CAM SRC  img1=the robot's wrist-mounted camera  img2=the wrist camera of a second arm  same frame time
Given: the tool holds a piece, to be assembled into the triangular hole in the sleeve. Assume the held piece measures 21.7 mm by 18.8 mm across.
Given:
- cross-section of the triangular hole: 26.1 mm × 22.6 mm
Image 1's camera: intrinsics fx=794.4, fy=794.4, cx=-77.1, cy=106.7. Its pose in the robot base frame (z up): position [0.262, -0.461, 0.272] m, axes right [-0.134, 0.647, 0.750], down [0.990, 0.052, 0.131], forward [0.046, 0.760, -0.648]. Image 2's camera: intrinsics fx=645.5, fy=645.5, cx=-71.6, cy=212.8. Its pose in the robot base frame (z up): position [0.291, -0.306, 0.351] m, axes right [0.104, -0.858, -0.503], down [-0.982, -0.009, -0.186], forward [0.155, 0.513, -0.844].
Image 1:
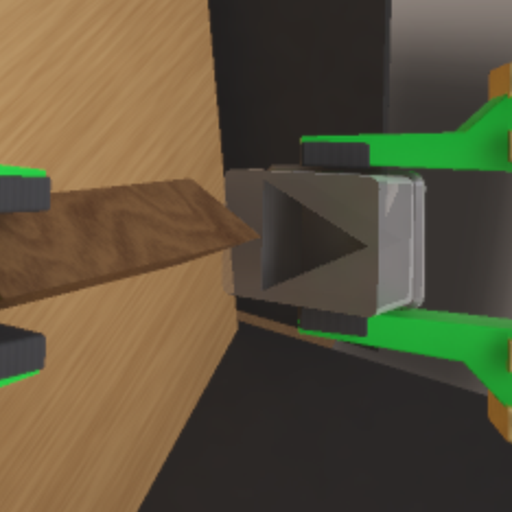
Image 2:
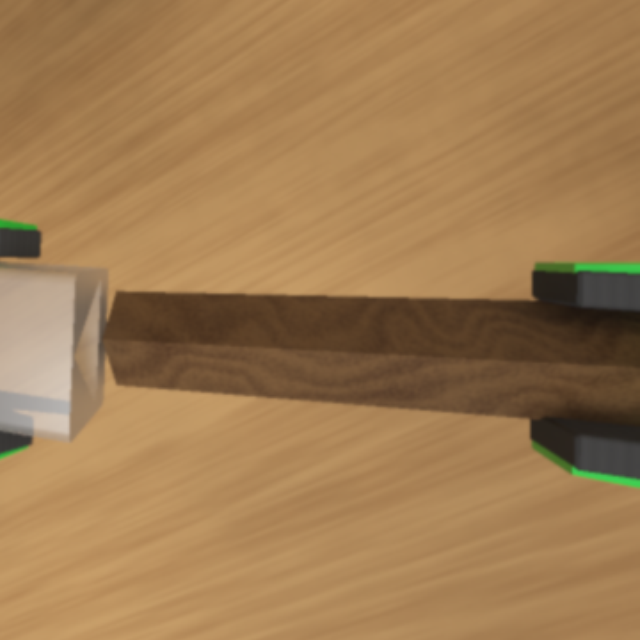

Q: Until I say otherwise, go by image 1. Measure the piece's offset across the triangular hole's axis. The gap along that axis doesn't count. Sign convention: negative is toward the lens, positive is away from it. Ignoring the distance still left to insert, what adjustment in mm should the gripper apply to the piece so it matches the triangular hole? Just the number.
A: -19.2
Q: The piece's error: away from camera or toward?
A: Away from the camera.
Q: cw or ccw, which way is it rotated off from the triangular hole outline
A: cw
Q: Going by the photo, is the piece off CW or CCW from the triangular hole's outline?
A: It's off 6° CW.
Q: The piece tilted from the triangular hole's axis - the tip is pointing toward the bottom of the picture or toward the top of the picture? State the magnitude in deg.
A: Up, 3°
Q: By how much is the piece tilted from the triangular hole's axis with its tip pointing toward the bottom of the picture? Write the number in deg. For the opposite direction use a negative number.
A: -3
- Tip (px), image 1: (210, 226)
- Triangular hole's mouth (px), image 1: (295, 238)
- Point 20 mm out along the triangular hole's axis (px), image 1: (257, 243)
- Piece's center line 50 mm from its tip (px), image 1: (92, 249)
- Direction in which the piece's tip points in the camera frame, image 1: [0.73, 0.01, 0.69]
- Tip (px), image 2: (111, 338)
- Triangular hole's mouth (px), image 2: (91, 345)
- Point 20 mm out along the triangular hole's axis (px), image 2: (200, 358)
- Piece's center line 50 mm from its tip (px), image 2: (378, 352)
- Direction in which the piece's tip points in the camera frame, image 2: [-0.91, 0.03, 0.42]
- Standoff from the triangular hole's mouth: 0.8 mm
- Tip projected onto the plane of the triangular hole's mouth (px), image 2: (108, 337)
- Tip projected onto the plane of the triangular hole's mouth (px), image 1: (212, 226)
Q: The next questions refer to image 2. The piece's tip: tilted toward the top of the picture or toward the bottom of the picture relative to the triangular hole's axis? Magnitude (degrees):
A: Down, 3°
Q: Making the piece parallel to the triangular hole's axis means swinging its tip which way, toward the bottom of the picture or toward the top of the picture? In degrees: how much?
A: Up, 3°
